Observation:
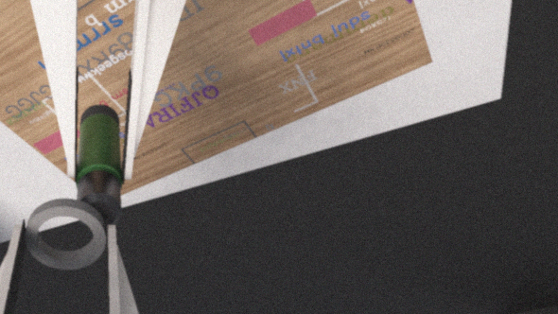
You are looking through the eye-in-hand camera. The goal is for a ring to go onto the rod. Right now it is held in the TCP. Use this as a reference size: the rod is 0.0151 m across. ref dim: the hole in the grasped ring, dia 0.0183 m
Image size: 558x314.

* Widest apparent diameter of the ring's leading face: 79 px
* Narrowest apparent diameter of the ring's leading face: 62 px
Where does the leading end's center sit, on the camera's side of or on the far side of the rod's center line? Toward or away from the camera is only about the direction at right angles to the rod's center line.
Far side
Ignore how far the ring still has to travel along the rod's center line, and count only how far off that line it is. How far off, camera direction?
5.7 mm too far from the camera.
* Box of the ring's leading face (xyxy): [27, 197, 105, 259]
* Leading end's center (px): [66, 229]
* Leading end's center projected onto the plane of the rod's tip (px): [66, 227]
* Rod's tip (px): [98, 215]
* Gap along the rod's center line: 1.3 mm
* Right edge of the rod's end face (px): [115, 216]
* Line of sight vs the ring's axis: 40 deg
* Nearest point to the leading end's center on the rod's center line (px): [98, 217]
